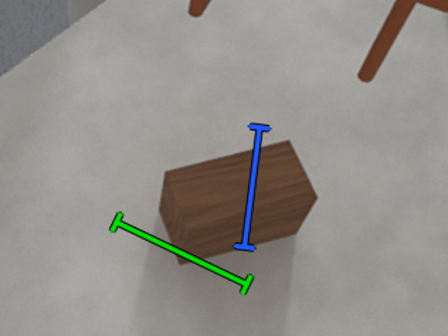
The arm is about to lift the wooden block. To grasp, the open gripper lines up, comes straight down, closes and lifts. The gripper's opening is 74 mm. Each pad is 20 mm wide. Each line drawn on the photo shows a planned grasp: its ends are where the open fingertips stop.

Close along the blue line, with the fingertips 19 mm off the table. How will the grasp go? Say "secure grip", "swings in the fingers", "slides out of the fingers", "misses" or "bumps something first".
secure grip
